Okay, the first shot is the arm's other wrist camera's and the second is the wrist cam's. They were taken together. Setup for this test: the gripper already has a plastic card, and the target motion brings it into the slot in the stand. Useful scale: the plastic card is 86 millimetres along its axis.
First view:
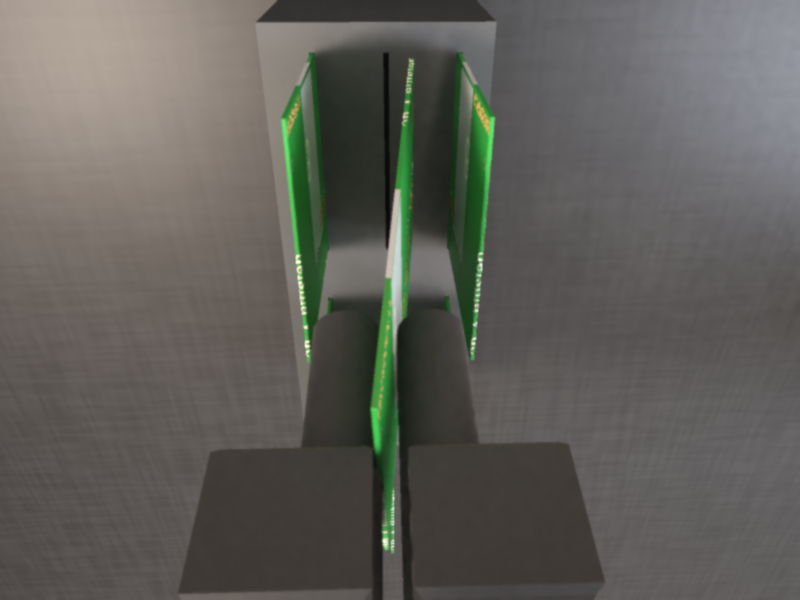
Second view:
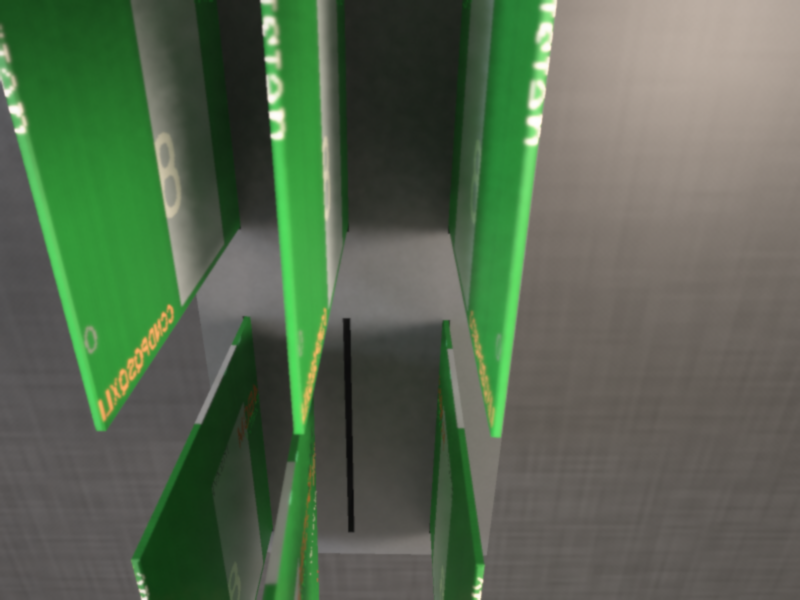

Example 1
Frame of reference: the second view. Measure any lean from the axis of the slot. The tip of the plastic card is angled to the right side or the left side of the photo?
It is angled to the left side.
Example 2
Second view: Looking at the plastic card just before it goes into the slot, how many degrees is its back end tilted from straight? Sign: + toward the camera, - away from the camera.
+17°
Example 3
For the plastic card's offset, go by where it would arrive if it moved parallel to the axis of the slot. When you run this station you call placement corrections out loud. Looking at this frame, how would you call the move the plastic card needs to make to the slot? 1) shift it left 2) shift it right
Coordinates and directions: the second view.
2
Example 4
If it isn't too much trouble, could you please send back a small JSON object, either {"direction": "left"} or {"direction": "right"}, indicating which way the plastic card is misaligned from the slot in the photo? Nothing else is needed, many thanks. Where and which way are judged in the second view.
{"direction": "left"}
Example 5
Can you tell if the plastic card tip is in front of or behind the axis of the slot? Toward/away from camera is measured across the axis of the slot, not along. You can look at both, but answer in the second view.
behind
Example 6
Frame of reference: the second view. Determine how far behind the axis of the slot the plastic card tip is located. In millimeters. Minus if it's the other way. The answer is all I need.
4.6
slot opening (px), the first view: (387, 160)
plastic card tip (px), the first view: (411, 160)
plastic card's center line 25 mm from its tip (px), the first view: (405, 229)
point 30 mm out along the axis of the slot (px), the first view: (388, 208)
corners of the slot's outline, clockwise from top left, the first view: (383, 56), (388, 56), (390, 246), (385, 246)
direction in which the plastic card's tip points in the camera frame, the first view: [0.07, -0.77, 0.64]
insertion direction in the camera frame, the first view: [-0.03, -0.56, 0.83]
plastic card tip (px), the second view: (313, 488)
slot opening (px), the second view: (349, 436)
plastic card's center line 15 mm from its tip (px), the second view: (310, 534)
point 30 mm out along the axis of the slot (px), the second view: (335, 563)
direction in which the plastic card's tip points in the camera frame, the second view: [-0.10, -0.19, 0.98]
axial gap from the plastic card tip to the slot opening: 10.5 mm
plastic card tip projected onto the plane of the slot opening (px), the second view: (320, 450)
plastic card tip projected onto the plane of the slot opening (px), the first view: (409, 146)
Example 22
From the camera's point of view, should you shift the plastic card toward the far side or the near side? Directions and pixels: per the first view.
The far side
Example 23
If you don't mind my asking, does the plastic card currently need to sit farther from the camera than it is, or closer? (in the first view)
farther
